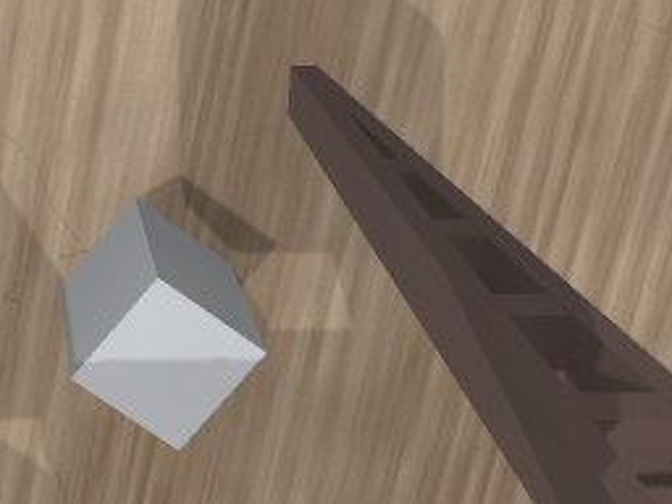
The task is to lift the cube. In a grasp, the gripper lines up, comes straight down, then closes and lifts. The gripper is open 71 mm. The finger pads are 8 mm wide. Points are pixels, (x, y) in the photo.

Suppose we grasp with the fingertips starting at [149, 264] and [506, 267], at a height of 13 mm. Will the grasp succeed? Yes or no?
No
